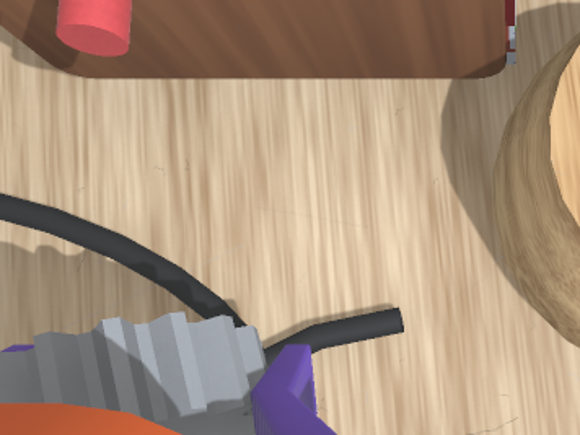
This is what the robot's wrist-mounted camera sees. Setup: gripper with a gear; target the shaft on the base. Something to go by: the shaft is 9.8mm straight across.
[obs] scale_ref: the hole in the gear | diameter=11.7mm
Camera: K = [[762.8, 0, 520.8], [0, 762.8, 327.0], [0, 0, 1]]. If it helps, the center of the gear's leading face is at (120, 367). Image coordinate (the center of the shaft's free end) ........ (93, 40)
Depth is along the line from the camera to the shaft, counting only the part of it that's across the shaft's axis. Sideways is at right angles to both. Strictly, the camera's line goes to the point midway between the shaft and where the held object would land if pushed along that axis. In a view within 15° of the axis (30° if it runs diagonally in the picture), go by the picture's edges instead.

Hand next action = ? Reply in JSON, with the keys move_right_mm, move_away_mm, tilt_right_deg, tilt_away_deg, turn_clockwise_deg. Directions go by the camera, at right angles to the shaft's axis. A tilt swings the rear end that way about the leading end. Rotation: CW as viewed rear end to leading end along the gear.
{"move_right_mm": -7.2, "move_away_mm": -13.8, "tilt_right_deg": -13, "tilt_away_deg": 15, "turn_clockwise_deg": 0}
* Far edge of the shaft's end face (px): (92, 54)
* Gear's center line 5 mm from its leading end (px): (126, 396)
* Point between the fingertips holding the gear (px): (167, 380)
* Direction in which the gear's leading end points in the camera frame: [-0.32, -0.92, 0.23]
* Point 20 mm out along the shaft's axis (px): (82, 165)
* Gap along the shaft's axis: 49.1 mm
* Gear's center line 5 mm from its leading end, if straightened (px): (118, 398)
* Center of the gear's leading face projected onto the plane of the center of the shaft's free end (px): (140, 86)
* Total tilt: 20 degrees
